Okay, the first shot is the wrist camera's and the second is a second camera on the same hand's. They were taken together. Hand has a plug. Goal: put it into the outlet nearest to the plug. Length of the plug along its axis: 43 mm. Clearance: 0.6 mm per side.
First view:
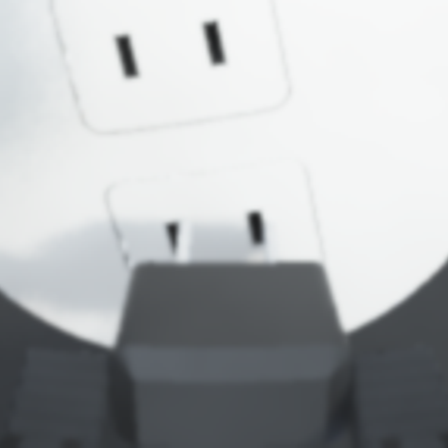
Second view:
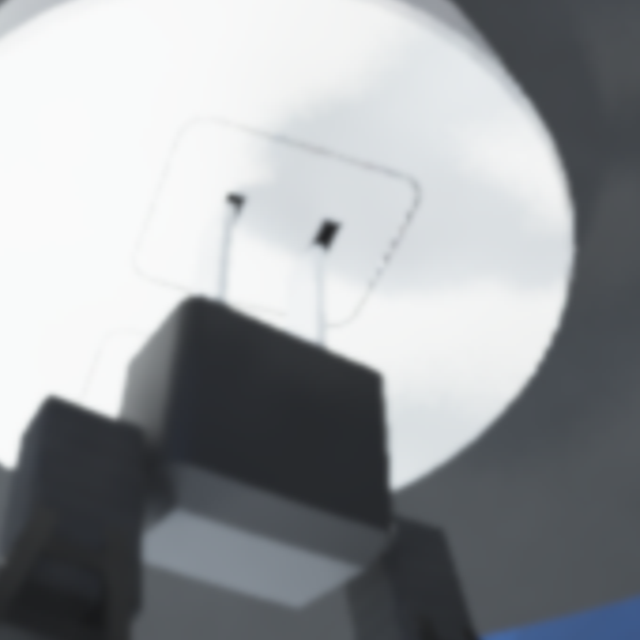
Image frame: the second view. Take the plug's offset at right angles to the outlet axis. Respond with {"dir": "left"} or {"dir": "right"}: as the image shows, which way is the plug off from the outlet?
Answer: {"dir": "left"}
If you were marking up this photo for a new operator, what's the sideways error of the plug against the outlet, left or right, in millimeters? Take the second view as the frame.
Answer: Left, 1.8 mm
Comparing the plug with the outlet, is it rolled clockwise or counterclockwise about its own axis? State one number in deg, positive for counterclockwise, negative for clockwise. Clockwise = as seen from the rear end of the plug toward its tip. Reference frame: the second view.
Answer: -11
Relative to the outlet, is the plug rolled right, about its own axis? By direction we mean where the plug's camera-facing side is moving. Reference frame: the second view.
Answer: Yes
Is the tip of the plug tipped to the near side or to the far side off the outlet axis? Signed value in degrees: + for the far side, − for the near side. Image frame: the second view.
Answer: -7
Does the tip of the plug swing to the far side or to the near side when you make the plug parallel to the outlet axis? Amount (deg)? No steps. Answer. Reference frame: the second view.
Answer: 7 degrees to the far side
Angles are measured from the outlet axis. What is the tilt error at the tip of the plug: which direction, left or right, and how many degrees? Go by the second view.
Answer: Right, 6°
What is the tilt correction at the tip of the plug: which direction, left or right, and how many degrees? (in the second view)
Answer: Left, 6°
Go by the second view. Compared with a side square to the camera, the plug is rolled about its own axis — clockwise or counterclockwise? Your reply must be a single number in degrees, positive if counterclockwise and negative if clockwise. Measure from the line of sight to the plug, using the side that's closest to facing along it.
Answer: -30
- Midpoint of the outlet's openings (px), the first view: (216, 233)
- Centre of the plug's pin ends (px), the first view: (227, 238)
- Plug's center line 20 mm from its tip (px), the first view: (229, 305)
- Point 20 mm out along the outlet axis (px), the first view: (215, 315)
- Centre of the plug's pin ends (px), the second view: (262, 239)
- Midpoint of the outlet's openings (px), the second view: (275, 230)
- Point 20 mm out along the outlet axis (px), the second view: (288, 337)
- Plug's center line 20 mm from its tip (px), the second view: (255, 366)
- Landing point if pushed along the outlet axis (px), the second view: (260, 229)
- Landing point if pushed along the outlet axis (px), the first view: (227, 230)
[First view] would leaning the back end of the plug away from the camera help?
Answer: yes
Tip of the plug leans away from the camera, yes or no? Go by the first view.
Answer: Yes
